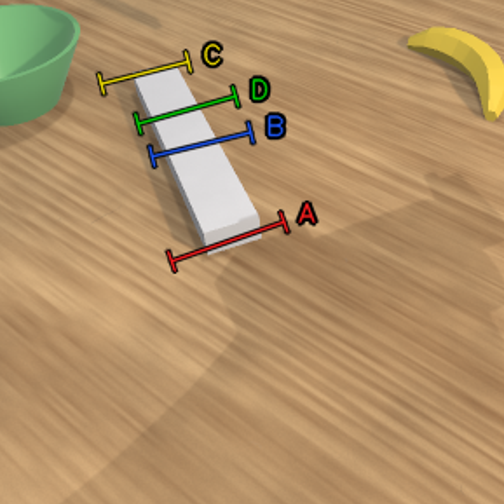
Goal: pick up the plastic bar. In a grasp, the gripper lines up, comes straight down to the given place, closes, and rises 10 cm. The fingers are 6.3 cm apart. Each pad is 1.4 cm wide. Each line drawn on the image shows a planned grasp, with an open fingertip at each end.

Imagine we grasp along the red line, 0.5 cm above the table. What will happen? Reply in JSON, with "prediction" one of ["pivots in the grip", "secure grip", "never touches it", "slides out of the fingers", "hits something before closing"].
{"prediction": "secure grip"}
